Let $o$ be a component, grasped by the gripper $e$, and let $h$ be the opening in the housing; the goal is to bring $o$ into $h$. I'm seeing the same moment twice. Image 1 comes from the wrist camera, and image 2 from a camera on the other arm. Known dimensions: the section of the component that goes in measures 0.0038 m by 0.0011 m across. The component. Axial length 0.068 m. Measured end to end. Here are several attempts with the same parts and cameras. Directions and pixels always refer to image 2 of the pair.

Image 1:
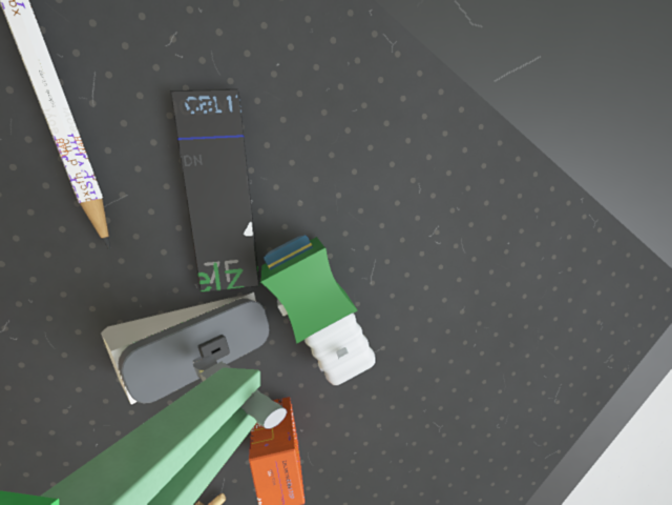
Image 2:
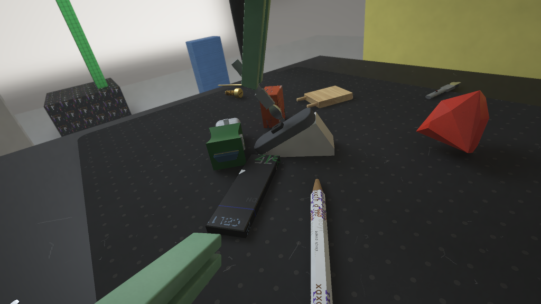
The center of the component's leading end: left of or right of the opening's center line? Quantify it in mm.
8.2 mm right

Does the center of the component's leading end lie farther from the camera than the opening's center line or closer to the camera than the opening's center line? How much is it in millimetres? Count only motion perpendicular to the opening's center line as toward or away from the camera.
3.7 mm closer

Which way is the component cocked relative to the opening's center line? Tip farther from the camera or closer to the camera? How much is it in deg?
4° farther

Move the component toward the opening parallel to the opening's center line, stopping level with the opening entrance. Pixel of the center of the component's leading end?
[283, 121]

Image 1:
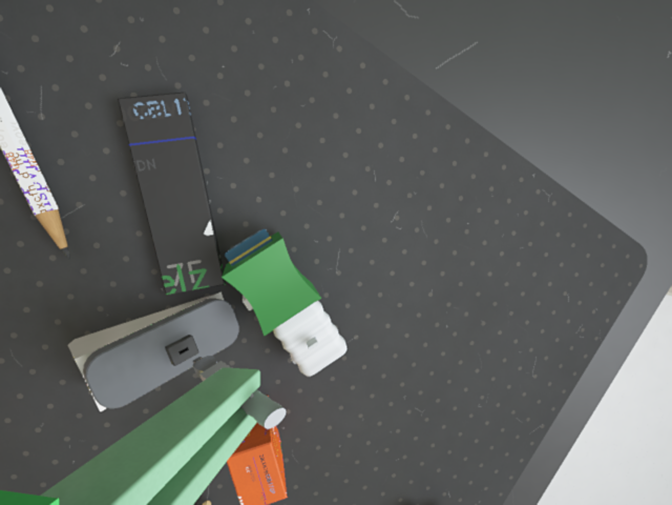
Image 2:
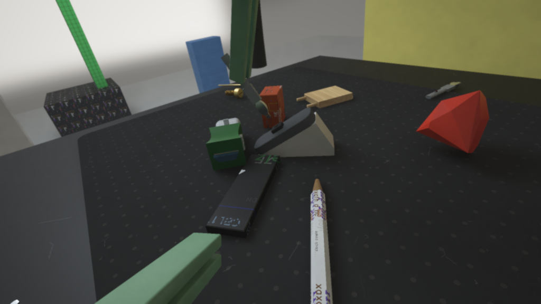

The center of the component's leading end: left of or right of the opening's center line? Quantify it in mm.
0.1 mm left

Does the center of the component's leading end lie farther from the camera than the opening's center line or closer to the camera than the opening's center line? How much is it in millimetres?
3.0 mm farther

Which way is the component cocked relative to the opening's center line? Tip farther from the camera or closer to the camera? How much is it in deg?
1° farther

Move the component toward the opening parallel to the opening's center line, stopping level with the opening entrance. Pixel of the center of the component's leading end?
[275, 125]

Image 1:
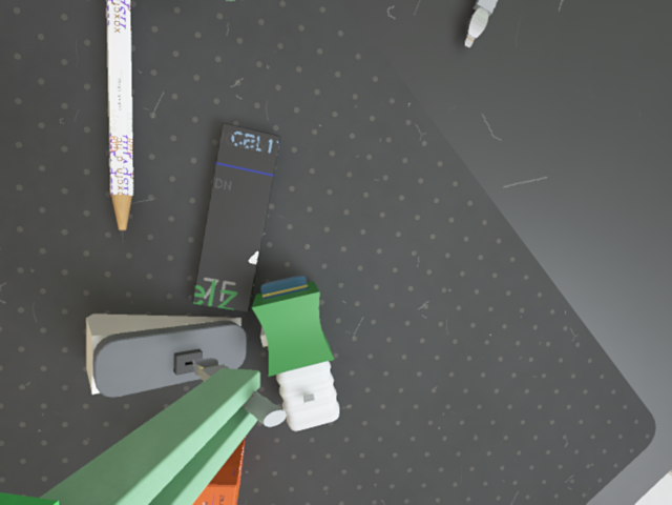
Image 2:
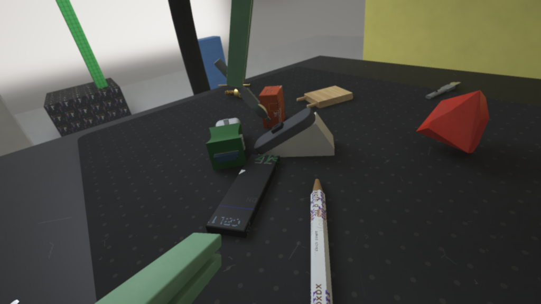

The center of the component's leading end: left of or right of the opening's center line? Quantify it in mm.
1.8 mm left

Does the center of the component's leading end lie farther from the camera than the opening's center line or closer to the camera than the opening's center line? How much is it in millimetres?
4.9 mm closer

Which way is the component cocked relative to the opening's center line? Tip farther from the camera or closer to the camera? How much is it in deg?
5° farther

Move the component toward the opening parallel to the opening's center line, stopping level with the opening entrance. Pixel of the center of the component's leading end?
[275, 128]

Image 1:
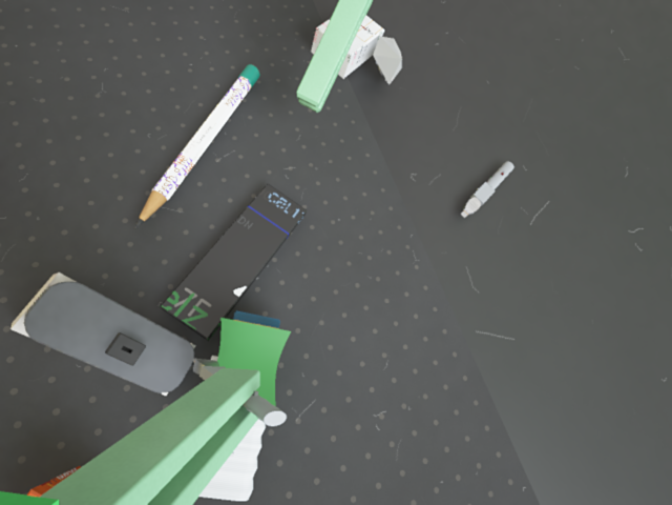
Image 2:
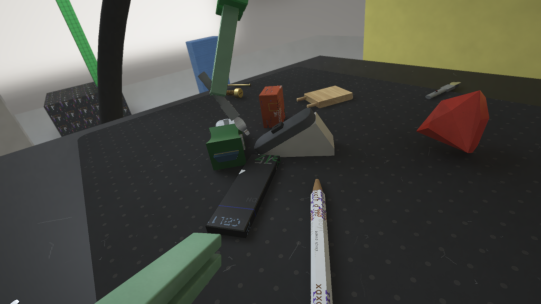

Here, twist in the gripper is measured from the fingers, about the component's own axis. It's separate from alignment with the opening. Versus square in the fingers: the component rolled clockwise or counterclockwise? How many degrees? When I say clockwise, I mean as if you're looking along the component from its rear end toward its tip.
14° clockwise

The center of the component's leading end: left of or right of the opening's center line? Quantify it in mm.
25.1 mm left

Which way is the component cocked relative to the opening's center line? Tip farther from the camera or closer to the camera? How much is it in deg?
5° closer

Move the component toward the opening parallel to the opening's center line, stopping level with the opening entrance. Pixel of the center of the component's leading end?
[255, 142]
